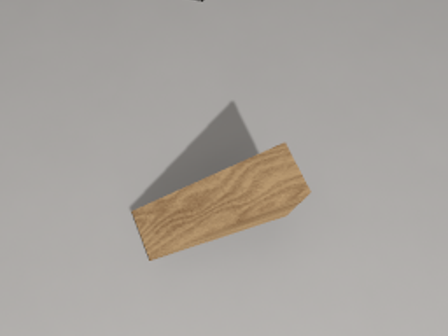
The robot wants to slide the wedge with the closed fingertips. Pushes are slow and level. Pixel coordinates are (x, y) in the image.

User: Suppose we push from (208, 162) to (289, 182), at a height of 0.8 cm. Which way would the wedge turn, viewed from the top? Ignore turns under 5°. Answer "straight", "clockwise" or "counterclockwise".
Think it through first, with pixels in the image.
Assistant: In the image, it goes mostly right.
The center of mass is at (233, 200).
The push's line passes above the center of mass.
Pushing right, above the center of mass, turns it clockwise.
Answer: clockwise
